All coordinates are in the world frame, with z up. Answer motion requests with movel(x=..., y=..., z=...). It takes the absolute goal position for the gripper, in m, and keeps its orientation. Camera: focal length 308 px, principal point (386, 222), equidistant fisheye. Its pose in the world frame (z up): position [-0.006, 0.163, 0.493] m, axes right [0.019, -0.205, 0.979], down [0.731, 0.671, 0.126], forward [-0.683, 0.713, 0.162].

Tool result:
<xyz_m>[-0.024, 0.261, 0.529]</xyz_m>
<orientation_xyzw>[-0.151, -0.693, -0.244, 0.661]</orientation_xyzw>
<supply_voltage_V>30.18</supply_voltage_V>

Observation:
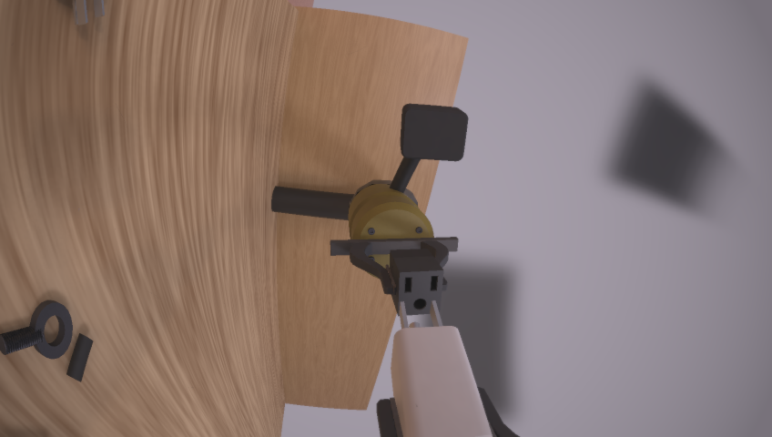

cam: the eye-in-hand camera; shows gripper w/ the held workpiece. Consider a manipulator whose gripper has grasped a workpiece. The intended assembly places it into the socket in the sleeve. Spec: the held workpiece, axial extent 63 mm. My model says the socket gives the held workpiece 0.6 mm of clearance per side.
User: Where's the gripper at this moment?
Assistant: [-0.024, 0.261, 0.529]
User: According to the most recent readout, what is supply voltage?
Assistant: 30.18 V
